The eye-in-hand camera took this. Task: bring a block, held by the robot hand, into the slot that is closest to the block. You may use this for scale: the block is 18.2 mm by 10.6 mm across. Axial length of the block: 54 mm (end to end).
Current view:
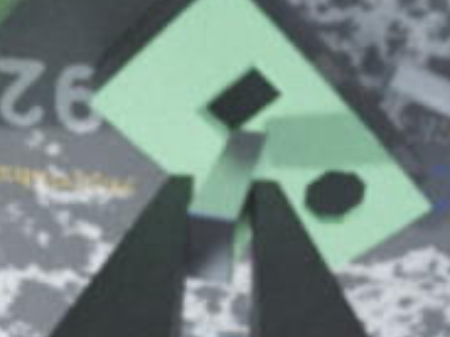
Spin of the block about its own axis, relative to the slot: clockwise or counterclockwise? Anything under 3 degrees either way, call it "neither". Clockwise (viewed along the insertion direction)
counterclockwise
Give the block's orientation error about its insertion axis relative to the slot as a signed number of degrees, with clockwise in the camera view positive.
-44°
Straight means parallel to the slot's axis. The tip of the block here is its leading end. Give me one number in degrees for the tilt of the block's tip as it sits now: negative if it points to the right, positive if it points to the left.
-10°
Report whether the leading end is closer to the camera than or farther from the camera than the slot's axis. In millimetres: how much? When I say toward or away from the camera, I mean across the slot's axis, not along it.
farther, 14 mm
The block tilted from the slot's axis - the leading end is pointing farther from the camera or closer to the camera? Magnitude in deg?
farther, 10 degrees
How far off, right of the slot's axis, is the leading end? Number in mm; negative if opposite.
1
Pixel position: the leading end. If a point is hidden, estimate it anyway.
(248, 157)
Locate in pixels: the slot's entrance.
(243, 105)
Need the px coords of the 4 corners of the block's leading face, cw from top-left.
(235, 128), (267, 133), (261, 185), (231, 180)
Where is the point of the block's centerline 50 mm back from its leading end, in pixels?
(213, 241)
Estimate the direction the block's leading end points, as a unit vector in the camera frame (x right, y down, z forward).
[0.17, -0.46, 0.87]
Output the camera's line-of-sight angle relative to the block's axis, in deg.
24 degrees
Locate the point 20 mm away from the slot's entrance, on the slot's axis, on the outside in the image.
(244, 138)
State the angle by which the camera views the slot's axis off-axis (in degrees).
27 degrees
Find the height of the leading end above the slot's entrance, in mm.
8 mm
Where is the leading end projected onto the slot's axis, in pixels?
(244, 116)
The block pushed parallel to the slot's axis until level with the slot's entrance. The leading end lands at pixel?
(248, 144)
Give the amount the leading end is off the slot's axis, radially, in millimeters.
14 mm
